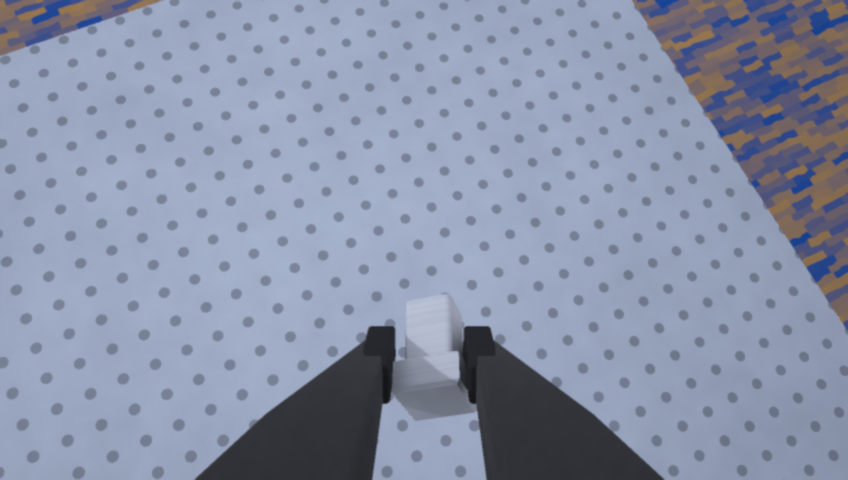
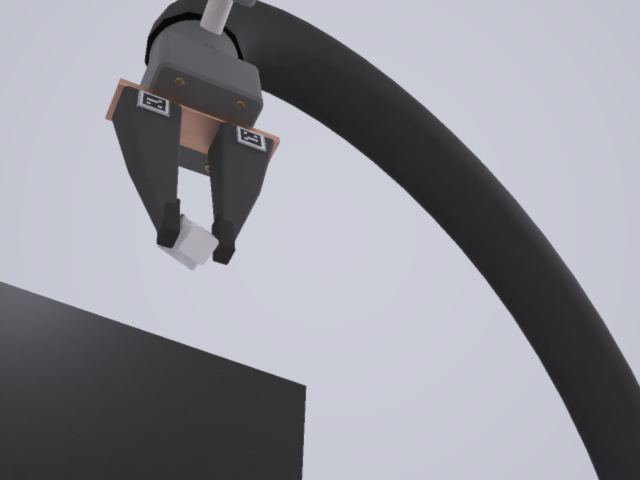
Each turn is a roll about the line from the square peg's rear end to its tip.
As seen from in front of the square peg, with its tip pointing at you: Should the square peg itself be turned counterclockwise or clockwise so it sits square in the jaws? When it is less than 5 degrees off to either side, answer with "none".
Counterclockwise

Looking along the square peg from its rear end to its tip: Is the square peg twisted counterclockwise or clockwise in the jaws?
Counterclockwise

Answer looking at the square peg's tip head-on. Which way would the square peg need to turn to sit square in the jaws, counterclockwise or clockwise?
Counterclockwise

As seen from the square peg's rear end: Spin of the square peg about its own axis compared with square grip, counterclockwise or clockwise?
Counterclockwise
